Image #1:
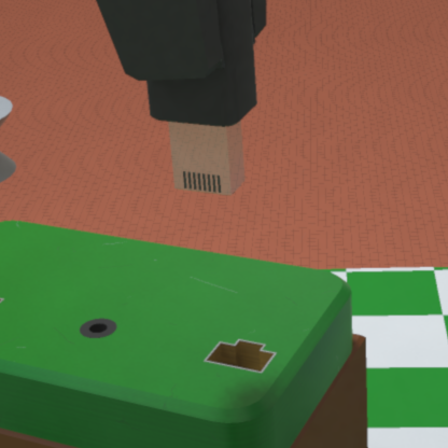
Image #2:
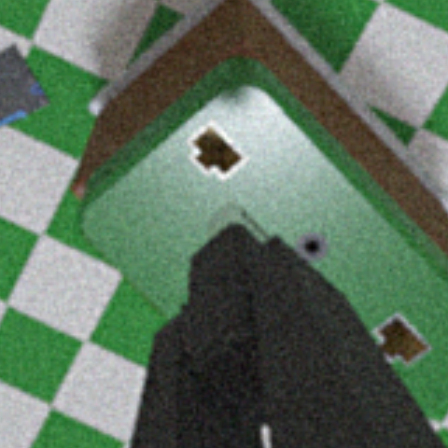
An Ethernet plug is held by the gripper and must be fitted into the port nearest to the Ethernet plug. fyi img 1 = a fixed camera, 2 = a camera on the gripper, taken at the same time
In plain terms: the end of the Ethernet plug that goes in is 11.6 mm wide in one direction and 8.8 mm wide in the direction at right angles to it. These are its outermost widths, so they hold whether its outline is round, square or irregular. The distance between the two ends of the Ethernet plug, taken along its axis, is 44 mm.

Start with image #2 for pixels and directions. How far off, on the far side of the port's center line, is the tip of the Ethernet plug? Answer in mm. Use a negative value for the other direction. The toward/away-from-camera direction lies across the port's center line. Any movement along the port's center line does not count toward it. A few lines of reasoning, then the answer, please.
Image #2: tip at x=241, y=229, port at x=217, y=150
Image #1: tip at x=210, y=185, port at x=240, y=357
Let g be the gap along the axis, d the offset away from image #2's camera, and s the offset to the right in image #2
s ≈ 4.5 mm
In image #2 it looks 14.7 mm out along the axis: 0.41 g + 0.91 d - 0.02 s = 14.7
In image #1 it looks 32.0 mm out along the axis: 0.84 g + 0.49 d - 0.21 s = 32.0
Solving: g = 40.3 mm, d = -1.9 mm
Answer: -1.9
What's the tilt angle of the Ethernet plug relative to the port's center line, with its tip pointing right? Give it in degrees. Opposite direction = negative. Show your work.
Tip at x=241, y=229
30 mm back along its center line: x=249, y=324
If it were straight, that would be at x=246, y=326
The difference has a component of 3.1 px right
At about 6.47 px/mm, that's 3.1 / 6.47 = 0.5 mm
Its back end leans asin(0.5 / 30) = 1° that way, so its tip points left
Answer: -1
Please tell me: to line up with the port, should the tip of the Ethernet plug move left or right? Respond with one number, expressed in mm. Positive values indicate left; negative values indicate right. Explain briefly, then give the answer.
Tip at x=241, y=229, port at x=217, y=150
Gap along the axis ≈ 40.0 mm
Pushed straight in, it lands at x=236, y=144
Its miss has a component of 19.2 px right
Scale that way ≈ 4.25 px/mm
Offset = 19.2 / 4.25 = 4.5 mm
Answer: 4.5
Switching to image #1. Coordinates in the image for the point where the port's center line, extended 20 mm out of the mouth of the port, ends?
x=234, y=270
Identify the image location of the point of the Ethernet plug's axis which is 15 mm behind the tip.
x=203, y=111
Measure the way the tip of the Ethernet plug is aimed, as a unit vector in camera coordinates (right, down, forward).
[0.08, 0.92, 0.39]
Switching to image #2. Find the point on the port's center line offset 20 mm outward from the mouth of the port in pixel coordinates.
x=217, y=188
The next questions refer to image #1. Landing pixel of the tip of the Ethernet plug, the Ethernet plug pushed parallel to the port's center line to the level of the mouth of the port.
x=223, y=366
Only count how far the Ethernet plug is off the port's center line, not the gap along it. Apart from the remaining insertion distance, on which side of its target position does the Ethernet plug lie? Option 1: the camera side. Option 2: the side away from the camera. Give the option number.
1
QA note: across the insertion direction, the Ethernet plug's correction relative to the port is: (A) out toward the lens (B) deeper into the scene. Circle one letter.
B
